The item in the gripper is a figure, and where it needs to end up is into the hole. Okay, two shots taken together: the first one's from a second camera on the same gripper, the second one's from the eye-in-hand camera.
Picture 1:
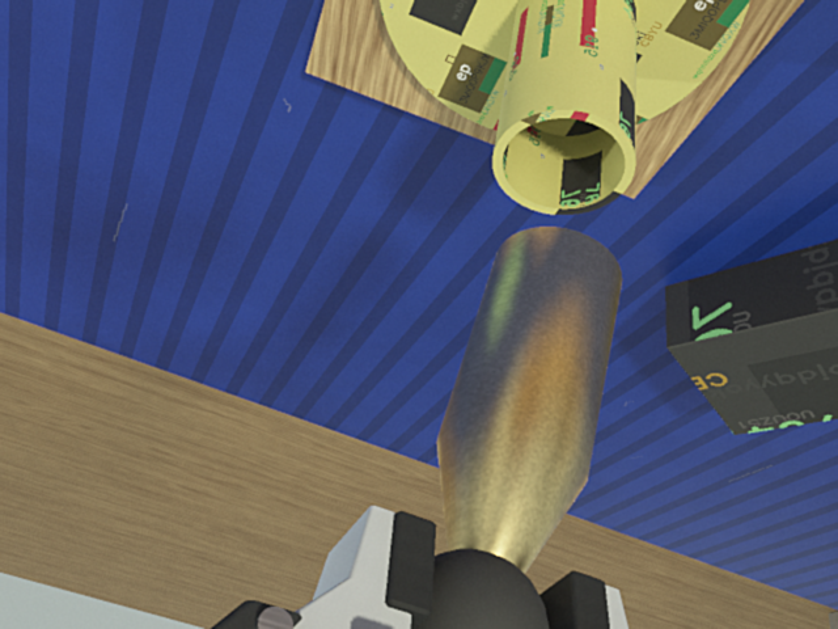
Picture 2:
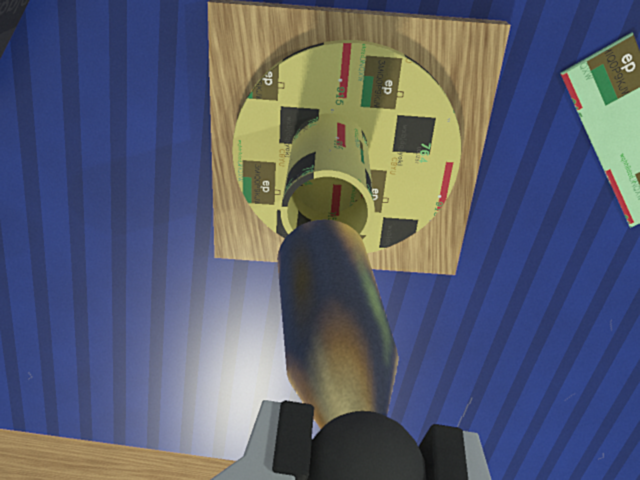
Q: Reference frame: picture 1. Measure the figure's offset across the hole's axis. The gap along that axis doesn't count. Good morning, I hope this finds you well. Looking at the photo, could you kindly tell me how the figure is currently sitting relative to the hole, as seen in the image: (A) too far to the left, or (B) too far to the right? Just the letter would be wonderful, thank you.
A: B
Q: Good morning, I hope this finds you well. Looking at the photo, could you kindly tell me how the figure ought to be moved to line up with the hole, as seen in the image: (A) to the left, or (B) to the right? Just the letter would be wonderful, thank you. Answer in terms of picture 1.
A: A
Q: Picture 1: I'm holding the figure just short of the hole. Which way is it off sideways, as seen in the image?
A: Right.
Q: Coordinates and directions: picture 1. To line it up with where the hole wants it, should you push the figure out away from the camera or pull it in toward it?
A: Pull in
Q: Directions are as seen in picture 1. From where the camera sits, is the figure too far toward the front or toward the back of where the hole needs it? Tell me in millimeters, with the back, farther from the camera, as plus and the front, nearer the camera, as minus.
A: +2 mm
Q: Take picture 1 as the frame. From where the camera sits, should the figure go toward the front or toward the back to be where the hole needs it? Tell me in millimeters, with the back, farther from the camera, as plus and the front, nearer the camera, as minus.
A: -2 mm
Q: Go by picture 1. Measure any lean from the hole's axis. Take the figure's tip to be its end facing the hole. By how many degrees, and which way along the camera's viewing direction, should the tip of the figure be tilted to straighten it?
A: 4° toward the camera
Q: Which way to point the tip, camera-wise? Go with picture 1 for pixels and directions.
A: Toward the camera.
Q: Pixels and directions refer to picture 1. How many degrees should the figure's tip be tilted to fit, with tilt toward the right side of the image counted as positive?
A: -7°
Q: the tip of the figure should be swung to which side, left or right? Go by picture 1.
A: left
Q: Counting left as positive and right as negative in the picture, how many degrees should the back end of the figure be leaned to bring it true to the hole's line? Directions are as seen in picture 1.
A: -7°
